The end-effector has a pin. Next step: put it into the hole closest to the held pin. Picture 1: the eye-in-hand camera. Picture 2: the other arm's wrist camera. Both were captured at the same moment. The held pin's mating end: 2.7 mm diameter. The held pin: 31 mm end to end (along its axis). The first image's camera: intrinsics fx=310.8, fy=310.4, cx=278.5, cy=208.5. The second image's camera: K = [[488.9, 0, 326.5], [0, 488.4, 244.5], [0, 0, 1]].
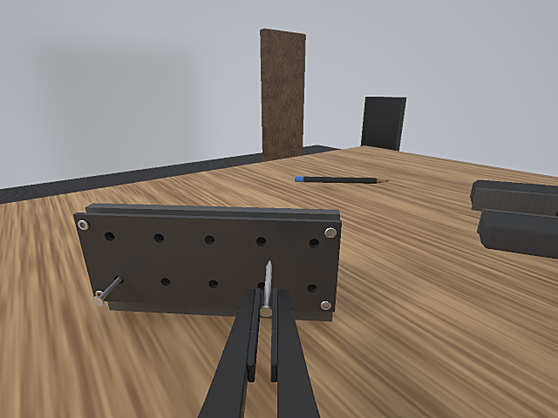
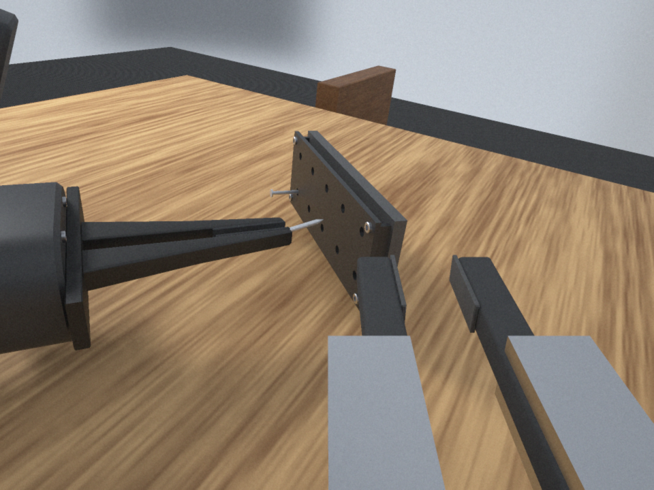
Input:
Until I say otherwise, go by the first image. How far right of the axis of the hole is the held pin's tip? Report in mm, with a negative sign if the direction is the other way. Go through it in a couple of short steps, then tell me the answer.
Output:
Leading end at (269, 260), hole at (261, 241)
Gap along the axis ≈ 13.6 mm
Pushed straight in, it lands at (272, 247)
Its miss has a component of 12.2 px right
Scale that way ≈ 1.88 px/mm
Offset = 12.2 / 1.88 = 6.5 mm
Answer: +6.5
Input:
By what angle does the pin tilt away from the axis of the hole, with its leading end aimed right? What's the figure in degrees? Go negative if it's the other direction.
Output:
-5
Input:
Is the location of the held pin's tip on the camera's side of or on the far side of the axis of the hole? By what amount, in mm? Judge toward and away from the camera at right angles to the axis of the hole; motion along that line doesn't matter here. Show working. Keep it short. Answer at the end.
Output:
The first image: leading end at (269, 260), hole at (261, 241)
The second image: leading end at (323, 219), hole at (342, 208)
Let g be the gap along the axis, d the offset away from the first image's camera, and s the offset to the right in the first image
s ≈ 6.5 mm
In the first image it looks 7.8 mm out along the axis: 0.47 g + 0.88 d - 0.04 s = 7.8
In the second image it looks 11.2 mm out along the axis: 0.93 g + 0.24 d - 0.29 s = 11.2
Solving: g = 13.6 mm, d = 1.9 mm
Answer: Far side, 1.9 mm
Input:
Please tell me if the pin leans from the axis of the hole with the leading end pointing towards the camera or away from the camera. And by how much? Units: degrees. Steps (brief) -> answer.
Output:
If it were straight, the pin would be seen about 31° from end-on
It's seen about 44° from end-on
Its back end leans 44 - 31 = 13° away from the camera, so its leading end points towards the camera
Answer: Towards, 13°
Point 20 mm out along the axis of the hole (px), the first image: (255, 261)
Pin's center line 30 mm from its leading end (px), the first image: (265, 311)
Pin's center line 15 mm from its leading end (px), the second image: (298, 227)
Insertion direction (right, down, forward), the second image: [0.94, -0.08, 0.34]
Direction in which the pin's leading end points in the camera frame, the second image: [0.92, -0.30, 0.25]
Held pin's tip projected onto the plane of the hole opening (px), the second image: (345, 218)
